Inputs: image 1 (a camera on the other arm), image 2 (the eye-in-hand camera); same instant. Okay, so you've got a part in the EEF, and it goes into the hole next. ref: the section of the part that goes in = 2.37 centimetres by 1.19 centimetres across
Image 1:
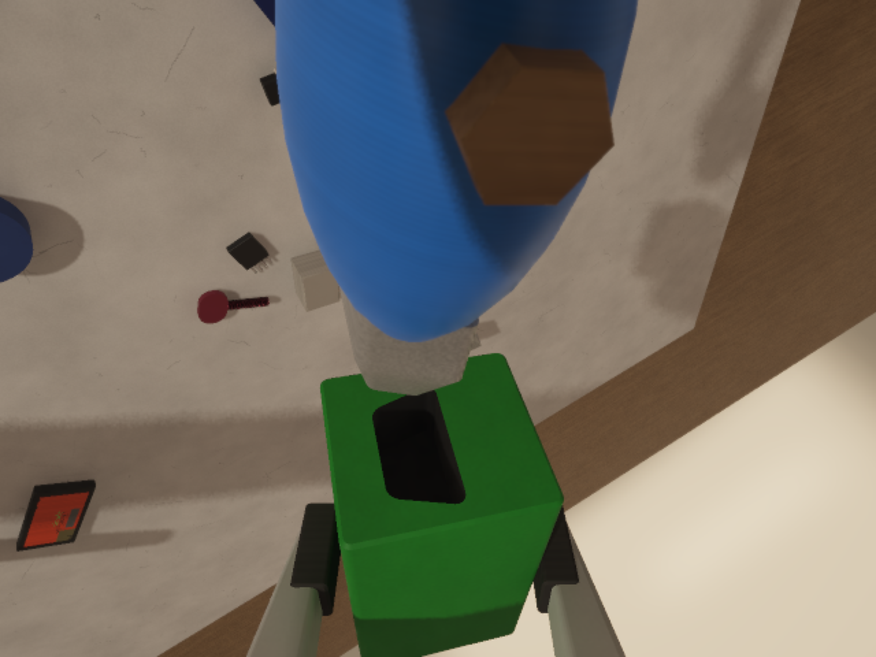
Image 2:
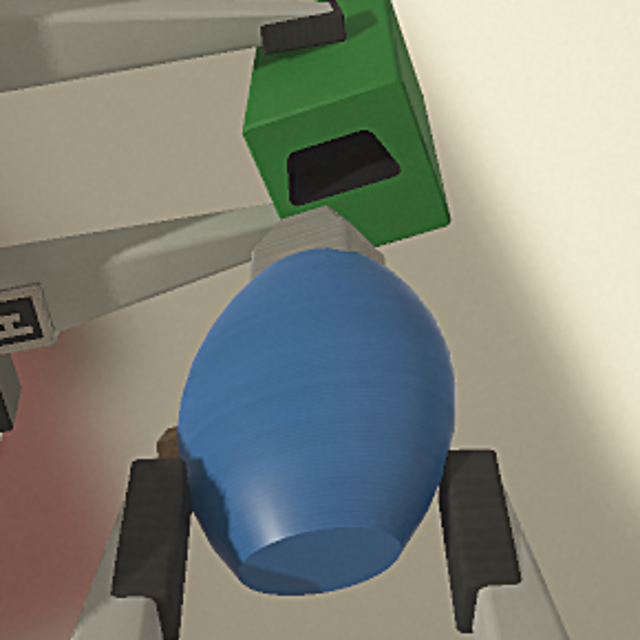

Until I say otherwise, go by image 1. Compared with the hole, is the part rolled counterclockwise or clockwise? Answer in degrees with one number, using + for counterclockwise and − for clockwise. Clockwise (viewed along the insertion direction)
1
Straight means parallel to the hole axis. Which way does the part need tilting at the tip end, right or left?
Right
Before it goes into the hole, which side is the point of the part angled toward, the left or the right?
It's angled toward the left.
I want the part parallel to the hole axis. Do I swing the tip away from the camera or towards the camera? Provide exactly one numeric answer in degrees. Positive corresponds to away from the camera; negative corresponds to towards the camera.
0
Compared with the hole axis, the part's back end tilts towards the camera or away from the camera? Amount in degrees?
0 degrees
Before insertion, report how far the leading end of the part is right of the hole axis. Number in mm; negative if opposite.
-4
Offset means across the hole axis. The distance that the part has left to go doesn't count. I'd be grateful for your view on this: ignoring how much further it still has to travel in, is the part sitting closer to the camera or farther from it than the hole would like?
closer
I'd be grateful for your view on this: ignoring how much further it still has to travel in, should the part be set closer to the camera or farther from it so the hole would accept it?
farther
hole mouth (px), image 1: [414, 445]
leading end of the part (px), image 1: [385, 358]
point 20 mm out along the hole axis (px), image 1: [415, 370]
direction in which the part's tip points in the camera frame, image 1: [-0.17, 0.70, 0.69]
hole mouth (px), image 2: [337, 166]
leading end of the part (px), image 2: [309, 225]
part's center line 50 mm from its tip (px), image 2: [316, 463]
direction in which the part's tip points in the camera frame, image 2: [-0.04, -0.58, 0.81]
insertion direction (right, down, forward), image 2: [-0.01, -0.47, 0.88]
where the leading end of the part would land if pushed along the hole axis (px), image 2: [311, 152]
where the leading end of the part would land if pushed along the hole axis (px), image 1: [390, 470]
